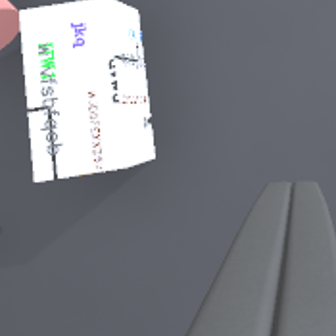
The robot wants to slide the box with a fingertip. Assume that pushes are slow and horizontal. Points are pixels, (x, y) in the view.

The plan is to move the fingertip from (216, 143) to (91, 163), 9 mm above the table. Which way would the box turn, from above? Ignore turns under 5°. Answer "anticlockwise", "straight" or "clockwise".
clockwise
